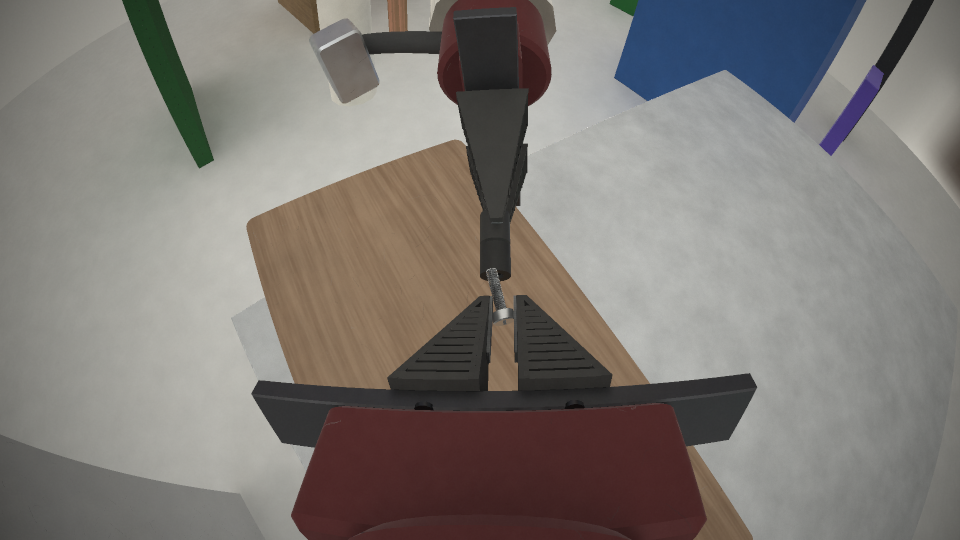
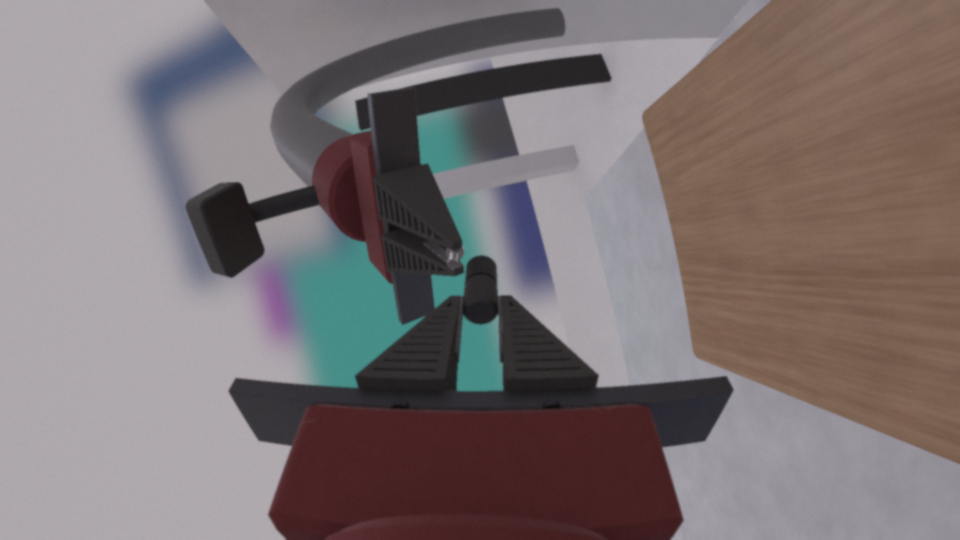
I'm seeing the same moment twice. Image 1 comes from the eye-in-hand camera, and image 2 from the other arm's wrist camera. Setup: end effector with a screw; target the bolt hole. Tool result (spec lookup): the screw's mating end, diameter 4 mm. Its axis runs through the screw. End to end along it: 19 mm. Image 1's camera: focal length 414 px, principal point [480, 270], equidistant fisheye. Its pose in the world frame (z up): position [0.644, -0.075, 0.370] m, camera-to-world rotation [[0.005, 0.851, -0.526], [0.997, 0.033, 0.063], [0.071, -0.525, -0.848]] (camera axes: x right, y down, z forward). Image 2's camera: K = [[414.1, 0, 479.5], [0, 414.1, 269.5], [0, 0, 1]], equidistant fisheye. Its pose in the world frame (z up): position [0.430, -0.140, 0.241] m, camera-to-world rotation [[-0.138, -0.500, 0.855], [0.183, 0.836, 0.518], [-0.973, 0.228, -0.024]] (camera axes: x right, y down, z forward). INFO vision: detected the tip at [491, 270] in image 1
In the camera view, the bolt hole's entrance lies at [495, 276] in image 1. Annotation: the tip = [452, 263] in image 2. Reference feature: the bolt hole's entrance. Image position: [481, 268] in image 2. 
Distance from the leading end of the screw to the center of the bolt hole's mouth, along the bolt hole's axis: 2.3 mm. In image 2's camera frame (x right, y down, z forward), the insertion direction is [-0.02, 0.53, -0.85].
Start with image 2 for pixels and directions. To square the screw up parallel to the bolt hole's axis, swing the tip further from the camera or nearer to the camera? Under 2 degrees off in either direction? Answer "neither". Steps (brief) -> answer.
Tip at [452, 263]
10 mm back along its center line: [454, 256]
If it were straight, that would be at [454, 250]
The difference has a component of 4.9 px further from the camera
At about 2.13 px/mm, that's 4.9 / 2.13 = 2.3 mm
Its rear end leans asin(2.3 / 10) = 13° that way, so its tip points nearer to the camera
So: Further
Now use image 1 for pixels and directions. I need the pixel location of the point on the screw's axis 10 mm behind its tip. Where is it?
[497, 296]
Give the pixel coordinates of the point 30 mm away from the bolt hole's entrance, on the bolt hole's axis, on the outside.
[495, 354]
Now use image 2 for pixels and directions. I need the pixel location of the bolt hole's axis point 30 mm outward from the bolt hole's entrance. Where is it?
[482, 232]
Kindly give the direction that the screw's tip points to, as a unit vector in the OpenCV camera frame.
[-0.01, 0.32, -0.95]
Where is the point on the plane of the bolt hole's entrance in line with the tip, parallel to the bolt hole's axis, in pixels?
[451, 266]
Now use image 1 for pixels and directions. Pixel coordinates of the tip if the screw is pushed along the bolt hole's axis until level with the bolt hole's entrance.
[491, 264]
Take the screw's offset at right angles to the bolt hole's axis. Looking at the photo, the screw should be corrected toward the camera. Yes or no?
No
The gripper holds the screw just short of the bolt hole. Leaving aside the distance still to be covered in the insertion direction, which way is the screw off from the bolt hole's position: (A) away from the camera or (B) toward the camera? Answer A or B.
B
